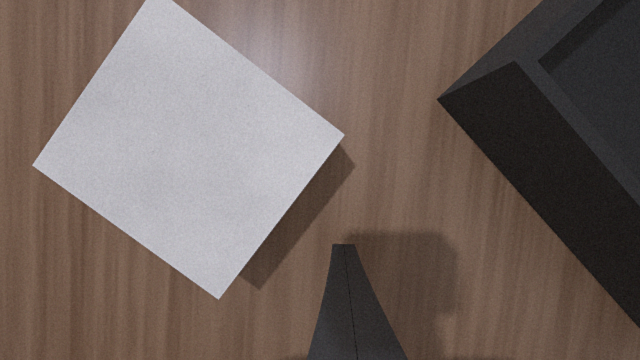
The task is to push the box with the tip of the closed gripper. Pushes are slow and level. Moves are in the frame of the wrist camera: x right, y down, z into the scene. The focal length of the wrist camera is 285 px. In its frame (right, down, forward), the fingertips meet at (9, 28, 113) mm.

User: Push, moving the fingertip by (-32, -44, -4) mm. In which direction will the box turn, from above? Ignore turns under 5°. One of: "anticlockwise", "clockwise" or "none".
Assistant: anticlockwise
